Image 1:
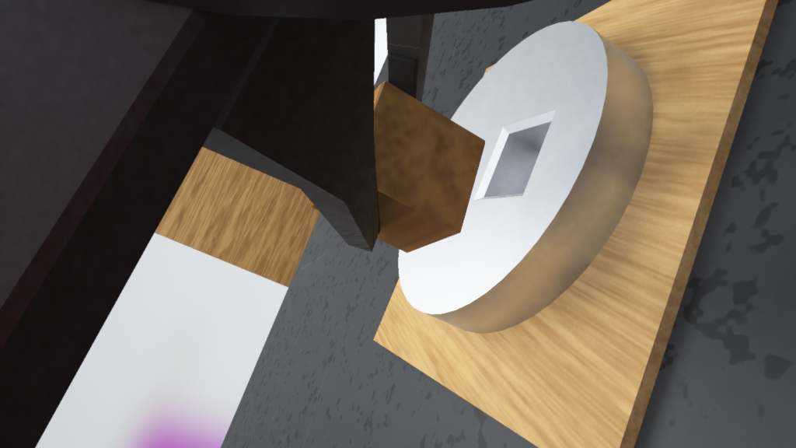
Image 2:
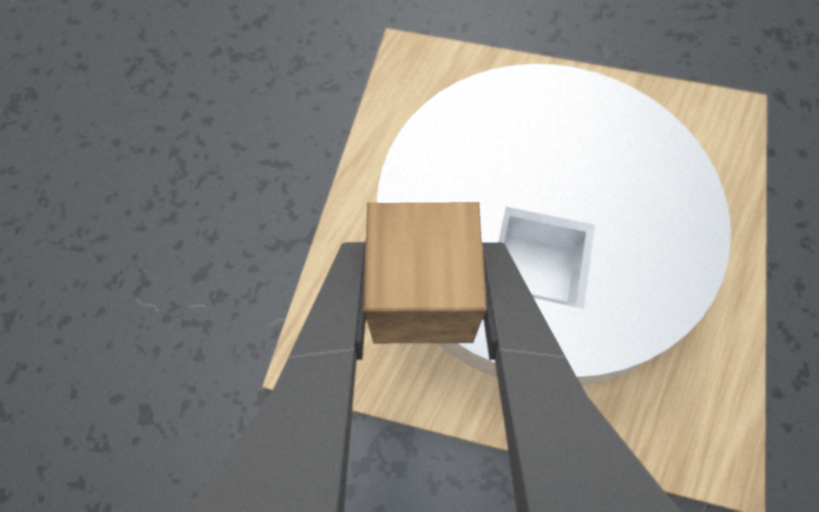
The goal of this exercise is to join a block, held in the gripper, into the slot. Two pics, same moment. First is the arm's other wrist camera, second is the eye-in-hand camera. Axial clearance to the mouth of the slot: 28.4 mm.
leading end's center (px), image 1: (445, 200)
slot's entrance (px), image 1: (512, 158)
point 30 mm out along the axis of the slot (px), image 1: (432, 111)
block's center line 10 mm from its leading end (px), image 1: (409, 180)
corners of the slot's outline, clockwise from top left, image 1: (504, 131), (549, 117), (521, 189), (478, 194)
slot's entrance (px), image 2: (543, 255)
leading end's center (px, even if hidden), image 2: (422, 296)
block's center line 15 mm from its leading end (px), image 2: (423, 274)
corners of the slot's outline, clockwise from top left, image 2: (510, 212), (588, 228), (577, 301), (496, 283)
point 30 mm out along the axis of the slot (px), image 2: (567, 208)
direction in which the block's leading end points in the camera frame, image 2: [0.02, 0.39, 0.92]
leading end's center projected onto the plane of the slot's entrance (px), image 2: (422, 328)
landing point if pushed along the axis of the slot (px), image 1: (539, 249)

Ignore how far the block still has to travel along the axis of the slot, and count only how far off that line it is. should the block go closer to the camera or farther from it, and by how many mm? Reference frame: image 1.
farther from the camera, 38.3 mm

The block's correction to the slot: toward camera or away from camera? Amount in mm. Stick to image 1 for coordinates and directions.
Away from camera, 38.3 mm.

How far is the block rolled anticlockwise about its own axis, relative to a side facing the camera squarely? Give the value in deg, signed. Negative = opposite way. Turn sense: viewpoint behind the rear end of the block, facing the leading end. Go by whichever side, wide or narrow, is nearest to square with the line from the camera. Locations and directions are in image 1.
+29

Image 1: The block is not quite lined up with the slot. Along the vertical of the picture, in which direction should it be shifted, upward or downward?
Upward

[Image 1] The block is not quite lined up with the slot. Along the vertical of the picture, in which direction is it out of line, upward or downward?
Downward

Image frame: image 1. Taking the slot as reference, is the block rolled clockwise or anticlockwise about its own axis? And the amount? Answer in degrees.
anticlockwise, 14 degrees

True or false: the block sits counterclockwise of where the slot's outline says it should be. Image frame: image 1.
True.

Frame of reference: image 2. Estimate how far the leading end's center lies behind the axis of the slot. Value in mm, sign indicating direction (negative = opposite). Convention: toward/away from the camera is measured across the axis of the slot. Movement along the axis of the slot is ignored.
-32.9
